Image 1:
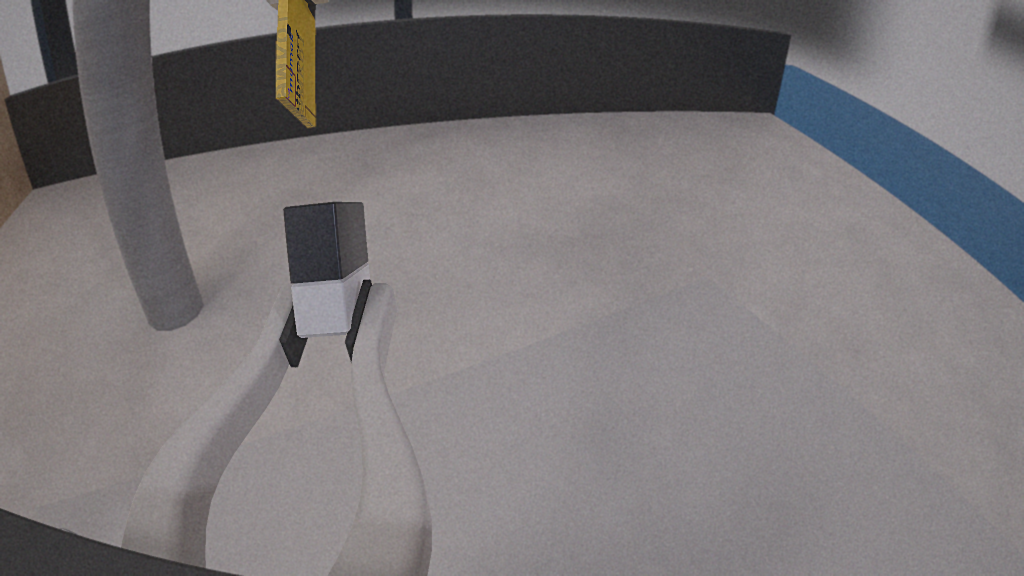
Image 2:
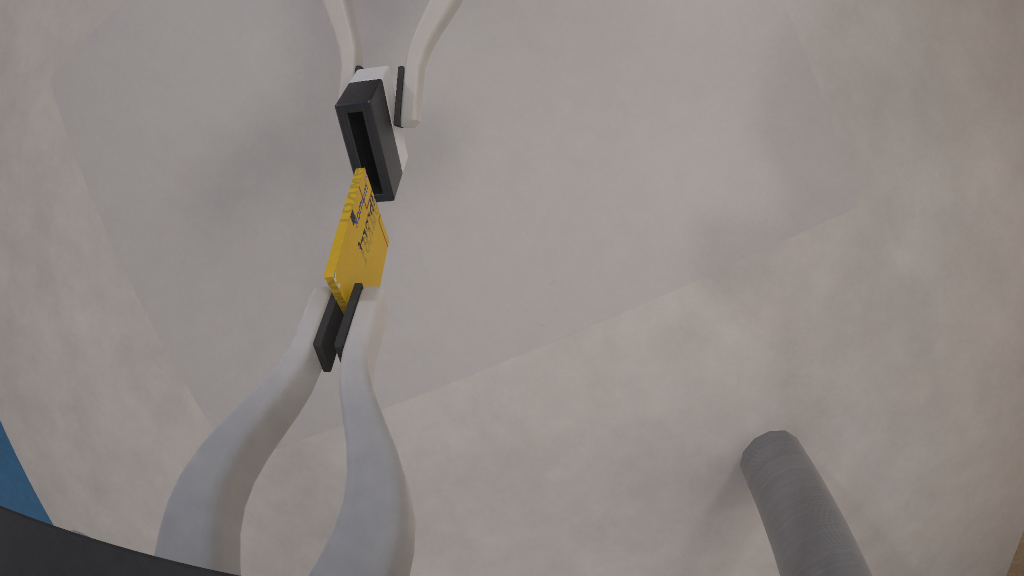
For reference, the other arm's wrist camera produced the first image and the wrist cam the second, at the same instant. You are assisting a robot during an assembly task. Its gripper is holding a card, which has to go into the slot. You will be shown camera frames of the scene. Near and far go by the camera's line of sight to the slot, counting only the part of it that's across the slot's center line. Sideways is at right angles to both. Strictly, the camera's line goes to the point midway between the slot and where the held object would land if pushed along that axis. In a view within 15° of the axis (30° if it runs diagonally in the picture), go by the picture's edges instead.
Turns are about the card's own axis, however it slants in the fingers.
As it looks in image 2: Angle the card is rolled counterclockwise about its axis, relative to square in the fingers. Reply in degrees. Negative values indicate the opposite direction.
4
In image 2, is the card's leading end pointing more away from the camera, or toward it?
away
